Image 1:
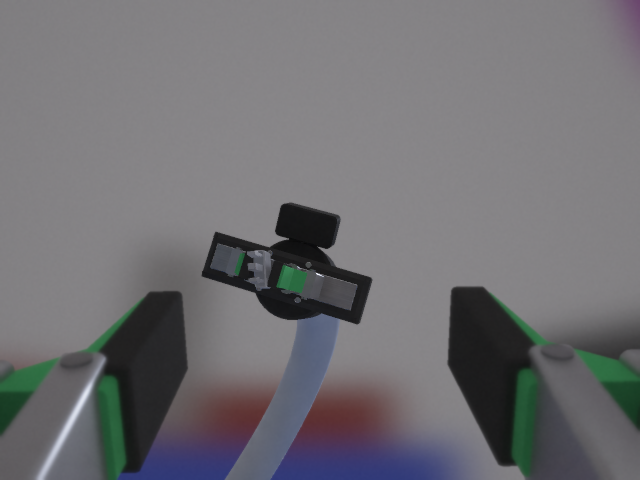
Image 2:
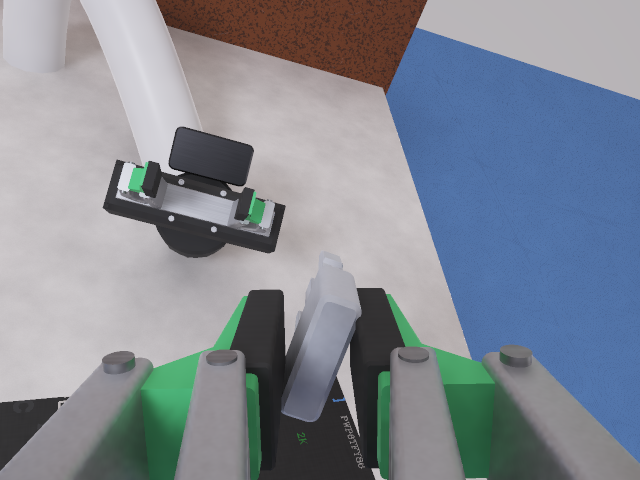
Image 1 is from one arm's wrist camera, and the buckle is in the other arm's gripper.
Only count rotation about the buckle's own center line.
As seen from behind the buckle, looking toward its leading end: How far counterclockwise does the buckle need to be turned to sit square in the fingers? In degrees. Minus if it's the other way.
21
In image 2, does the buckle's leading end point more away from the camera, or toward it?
Away
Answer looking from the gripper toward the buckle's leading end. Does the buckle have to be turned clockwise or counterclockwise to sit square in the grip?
Counterclockwise
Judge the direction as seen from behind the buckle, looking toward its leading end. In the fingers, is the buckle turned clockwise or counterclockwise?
Clockwise
